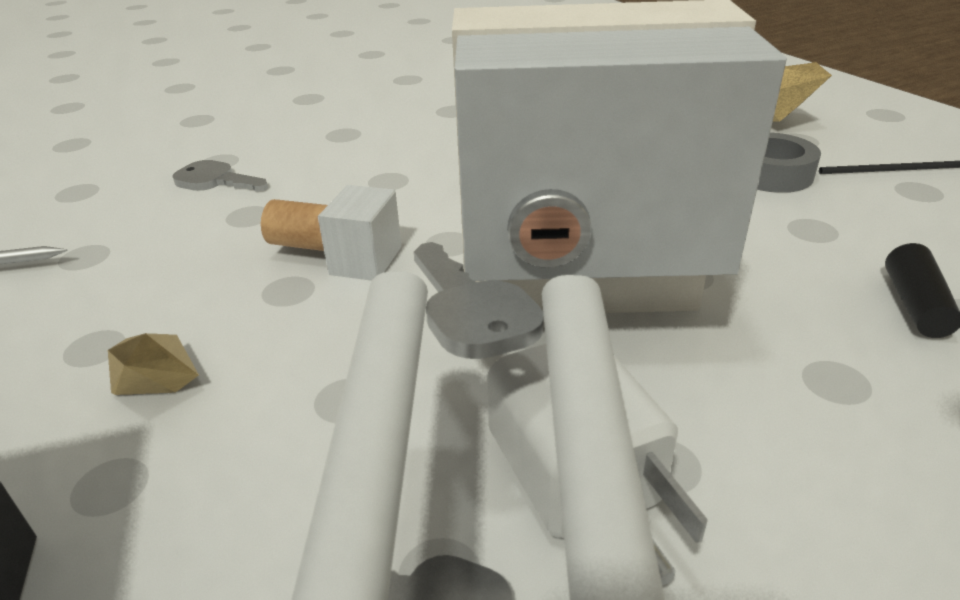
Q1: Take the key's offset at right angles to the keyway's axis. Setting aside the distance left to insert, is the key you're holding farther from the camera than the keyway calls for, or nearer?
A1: Farther
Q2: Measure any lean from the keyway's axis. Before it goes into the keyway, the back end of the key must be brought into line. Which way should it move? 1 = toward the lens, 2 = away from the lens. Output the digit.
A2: 2
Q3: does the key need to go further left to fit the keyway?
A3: no
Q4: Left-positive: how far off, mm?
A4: 29.7 mm
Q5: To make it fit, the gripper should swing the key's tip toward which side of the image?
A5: Right
